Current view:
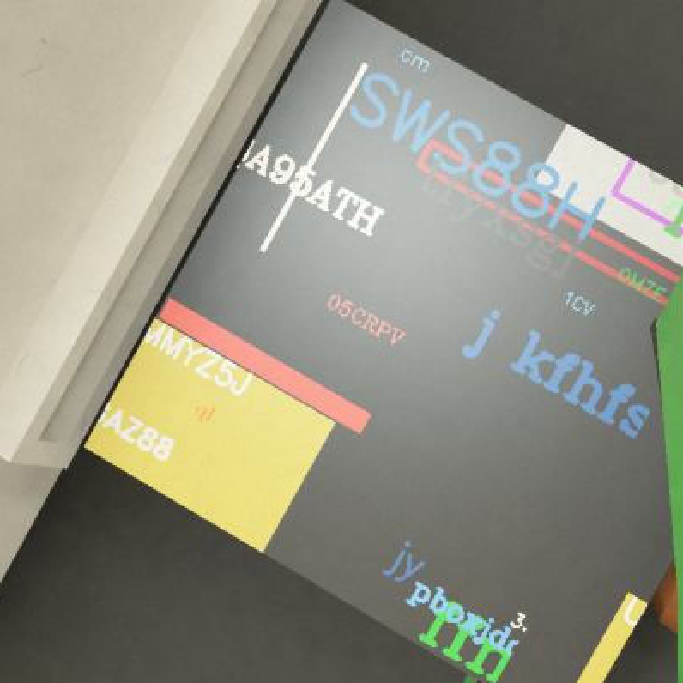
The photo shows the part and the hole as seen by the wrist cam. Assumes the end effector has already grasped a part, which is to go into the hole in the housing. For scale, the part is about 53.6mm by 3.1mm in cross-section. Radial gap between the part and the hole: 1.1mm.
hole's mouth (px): x=179, y=208
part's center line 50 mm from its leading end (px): x=624, y=460
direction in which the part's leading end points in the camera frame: [-0.86, -0.50, 0.09]
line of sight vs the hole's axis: 61 degrees
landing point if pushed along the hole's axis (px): x=189, y=211
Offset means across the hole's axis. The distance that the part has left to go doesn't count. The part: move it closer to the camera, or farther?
Closer
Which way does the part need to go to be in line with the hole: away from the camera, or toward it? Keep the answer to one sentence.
It needs to go toward the camera.
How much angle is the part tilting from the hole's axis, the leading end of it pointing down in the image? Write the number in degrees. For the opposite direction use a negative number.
0
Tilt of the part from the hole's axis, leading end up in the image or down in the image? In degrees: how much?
0 degrees
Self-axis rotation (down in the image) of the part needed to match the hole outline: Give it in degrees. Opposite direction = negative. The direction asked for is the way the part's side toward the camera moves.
0
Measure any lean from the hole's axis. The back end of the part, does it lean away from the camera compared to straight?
Yes
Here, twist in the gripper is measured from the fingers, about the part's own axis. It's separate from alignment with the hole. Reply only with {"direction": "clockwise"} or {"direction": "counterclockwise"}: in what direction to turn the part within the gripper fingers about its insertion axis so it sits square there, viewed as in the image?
{"direction": "counterclockwise"}
